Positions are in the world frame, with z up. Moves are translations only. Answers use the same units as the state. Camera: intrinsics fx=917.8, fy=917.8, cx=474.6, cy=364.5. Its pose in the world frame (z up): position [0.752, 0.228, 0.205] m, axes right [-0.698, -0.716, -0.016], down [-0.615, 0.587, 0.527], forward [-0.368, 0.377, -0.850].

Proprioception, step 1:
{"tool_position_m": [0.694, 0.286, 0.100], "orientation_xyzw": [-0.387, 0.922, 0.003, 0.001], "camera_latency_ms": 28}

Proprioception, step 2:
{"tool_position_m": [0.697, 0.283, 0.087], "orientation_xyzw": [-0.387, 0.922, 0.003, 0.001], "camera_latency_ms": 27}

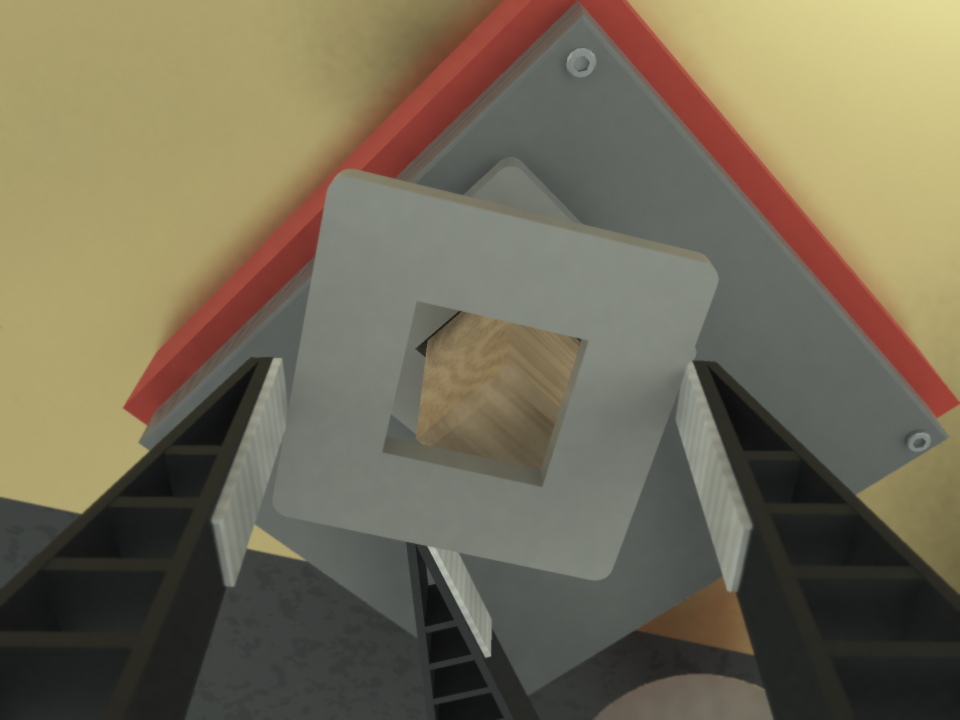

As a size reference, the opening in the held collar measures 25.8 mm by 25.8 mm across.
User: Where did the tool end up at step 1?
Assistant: [0.694, 0.286, 0.100]
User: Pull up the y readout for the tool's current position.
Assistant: 0.283
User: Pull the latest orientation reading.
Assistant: [-0.387, 0.922, 0.003, 0.001]
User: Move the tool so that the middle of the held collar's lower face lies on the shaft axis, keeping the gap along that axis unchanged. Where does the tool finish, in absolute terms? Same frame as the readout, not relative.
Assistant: [0.681, 0.292, 0.087]
